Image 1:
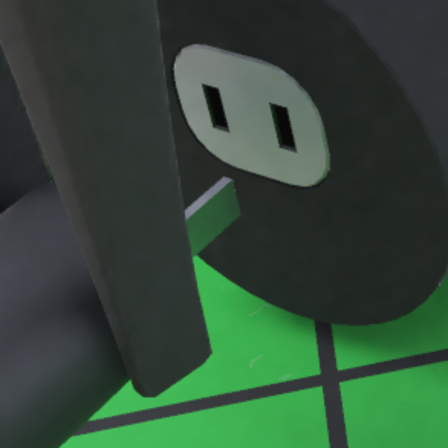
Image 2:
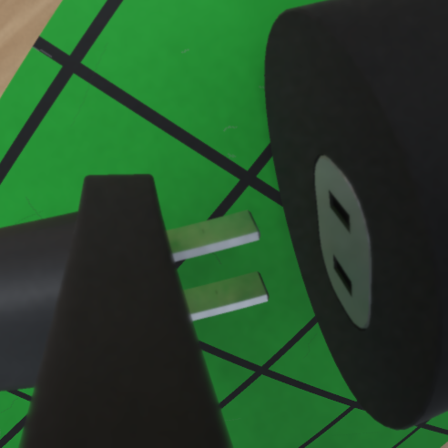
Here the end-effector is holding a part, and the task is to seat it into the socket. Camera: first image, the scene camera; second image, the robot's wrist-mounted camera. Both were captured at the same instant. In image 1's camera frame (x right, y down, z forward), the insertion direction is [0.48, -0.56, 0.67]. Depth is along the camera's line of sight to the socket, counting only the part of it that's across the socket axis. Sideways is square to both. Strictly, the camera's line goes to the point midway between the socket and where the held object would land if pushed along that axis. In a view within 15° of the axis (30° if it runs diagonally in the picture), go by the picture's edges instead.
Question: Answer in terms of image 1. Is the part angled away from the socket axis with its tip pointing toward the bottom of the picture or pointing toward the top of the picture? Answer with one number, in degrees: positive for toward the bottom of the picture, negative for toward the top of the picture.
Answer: 0.0
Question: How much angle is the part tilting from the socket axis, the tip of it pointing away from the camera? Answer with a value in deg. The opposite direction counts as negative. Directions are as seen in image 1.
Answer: 0.0
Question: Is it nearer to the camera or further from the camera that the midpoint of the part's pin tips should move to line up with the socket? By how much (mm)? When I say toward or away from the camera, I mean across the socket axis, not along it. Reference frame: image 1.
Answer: nearer, 2.1 mm
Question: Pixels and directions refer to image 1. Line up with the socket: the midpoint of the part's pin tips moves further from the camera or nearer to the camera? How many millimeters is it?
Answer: nearer, 2.1 mm
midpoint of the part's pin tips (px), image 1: [199, 182]
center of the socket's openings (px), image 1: [249, 118]
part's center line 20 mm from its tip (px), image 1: [101, 266]
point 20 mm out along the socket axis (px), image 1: [157, 194]
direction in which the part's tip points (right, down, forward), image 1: [0.48, -0.56, 0.67]
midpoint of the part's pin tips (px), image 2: [260, 255]
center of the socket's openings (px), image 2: [341, 244]
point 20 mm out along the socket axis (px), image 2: [217, 280]
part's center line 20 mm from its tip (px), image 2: [136, 286]
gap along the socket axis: 12.5 mm
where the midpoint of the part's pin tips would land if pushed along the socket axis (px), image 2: [333, 234]
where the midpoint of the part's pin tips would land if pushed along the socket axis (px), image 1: [253, 135]
